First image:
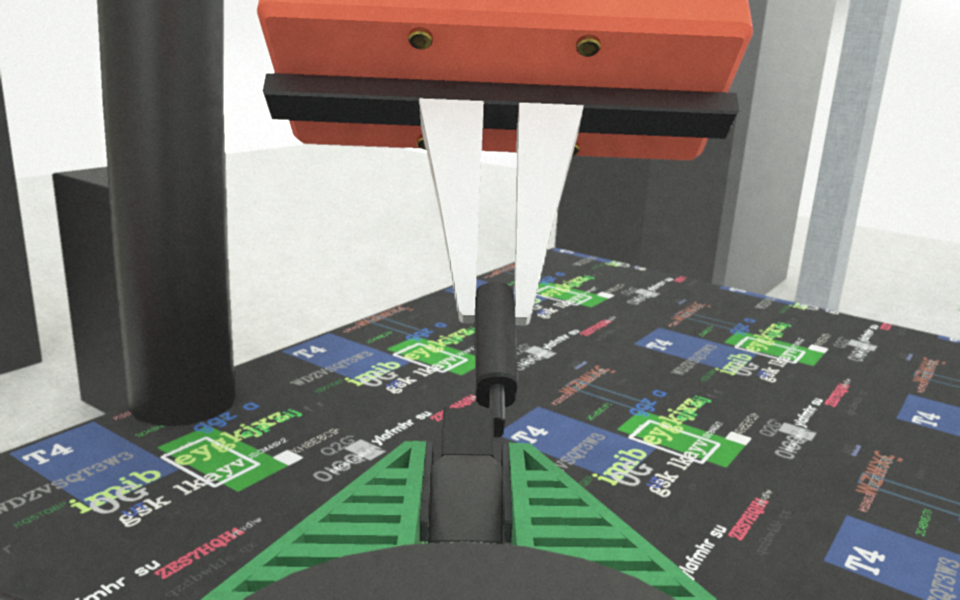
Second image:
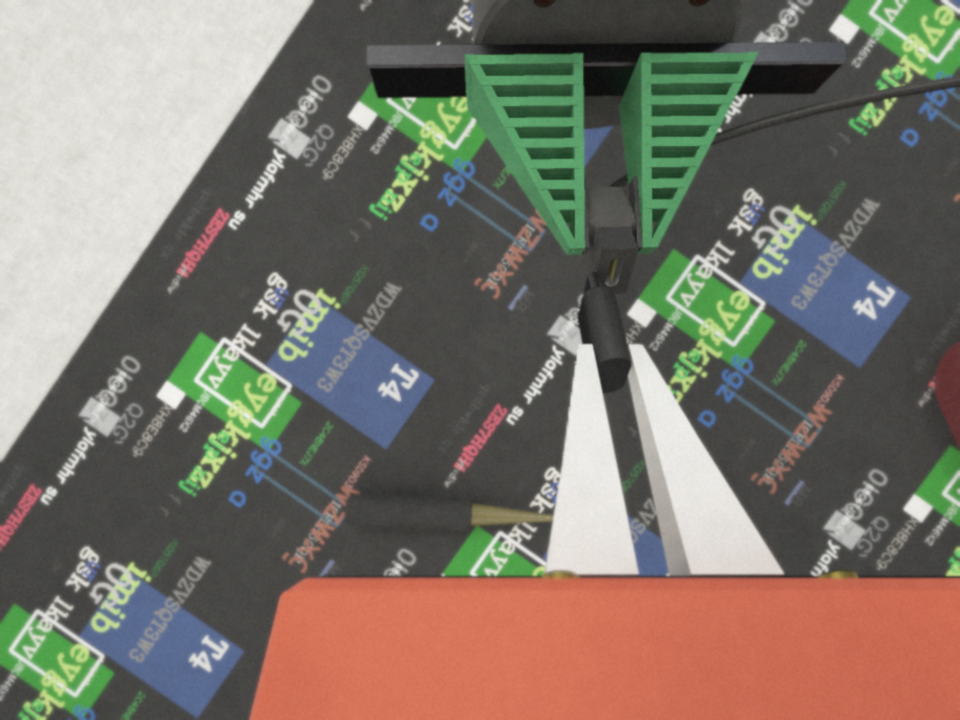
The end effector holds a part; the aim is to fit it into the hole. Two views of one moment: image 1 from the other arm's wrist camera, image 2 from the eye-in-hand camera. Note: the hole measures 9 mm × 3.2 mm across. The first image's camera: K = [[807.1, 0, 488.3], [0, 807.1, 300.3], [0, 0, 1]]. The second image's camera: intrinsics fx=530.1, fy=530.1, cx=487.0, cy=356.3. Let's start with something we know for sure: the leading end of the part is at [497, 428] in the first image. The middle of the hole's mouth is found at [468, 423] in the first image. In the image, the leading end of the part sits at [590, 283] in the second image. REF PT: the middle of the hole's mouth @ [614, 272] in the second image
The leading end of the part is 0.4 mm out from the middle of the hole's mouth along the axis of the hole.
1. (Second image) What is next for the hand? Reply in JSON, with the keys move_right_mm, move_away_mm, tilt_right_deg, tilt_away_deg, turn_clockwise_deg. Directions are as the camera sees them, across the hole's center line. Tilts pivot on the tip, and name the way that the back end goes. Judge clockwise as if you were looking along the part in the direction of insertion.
{"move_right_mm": 5.9, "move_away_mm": -1.2, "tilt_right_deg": 0, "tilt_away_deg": -4, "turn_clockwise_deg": 0}
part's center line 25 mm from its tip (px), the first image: [494, 310]
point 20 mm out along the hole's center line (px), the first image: [470, 322]
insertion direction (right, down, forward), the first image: [-0.01, 0.86, -0.50]
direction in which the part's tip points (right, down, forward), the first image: [0.02, 0.83, -0.55]
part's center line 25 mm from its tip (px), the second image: [609, 368]
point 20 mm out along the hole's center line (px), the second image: [630, 335]
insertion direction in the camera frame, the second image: [-0.02, -0.78, 0.63]
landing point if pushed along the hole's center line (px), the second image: [590, 282]
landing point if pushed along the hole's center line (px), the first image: [497, 430]
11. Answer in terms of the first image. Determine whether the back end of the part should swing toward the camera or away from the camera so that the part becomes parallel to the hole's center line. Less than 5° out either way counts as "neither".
neither
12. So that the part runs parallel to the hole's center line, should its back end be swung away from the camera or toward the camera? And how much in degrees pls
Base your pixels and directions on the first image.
toward, 3°
